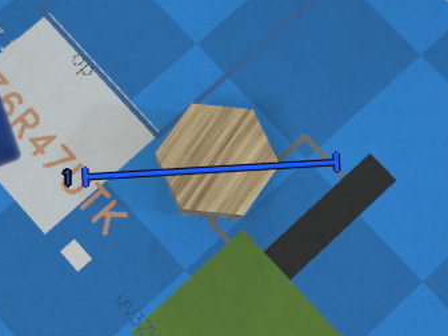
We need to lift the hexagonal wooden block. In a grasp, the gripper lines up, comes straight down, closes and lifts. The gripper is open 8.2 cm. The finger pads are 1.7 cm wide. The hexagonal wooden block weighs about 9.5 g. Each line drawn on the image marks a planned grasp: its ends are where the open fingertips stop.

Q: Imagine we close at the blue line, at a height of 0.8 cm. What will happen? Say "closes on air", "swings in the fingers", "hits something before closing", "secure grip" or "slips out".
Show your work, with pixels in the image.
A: Open fingertips: [85, 177] and [336, 162]
Way in: clear.
The fingers overlap it by 0.8 cm from their tips.
Width at the pads: 3.8 cm
Once gripped, the pads press on it head-on.
Weight: about 9.5 g
Center of mass: [215, 163], 0.2 cm horizontally from the middle of where it's gripped
The pads can hold that.
Answer: secure grip
